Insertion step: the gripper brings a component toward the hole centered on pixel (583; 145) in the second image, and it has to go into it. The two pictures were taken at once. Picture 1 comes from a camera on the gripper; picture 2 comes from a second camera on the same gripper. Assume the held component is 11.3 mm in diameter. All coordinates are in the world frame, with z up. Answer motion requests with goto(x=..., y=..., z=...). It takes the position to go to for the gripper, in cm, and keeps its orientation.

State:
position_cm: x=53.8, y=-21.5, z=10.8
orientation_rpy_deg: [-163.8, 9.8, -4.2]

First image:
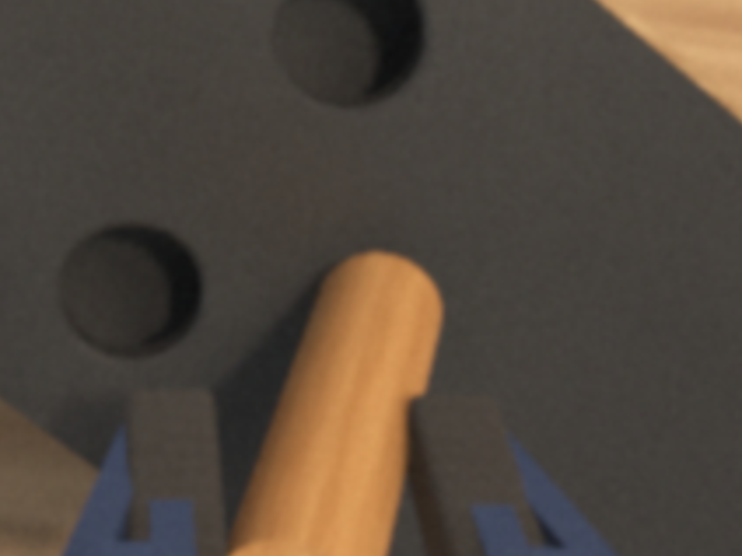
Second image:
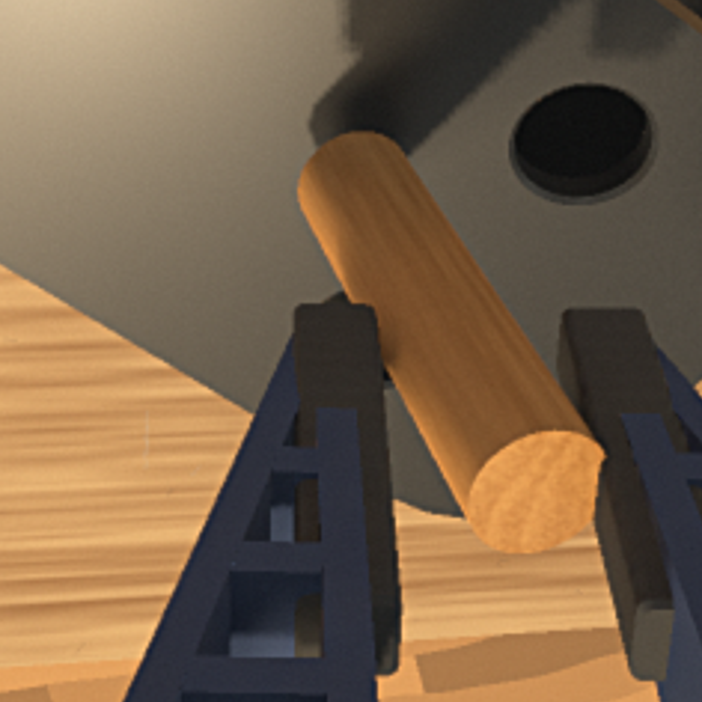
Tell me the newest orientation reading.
[-163.8, 9.8, -4.2]
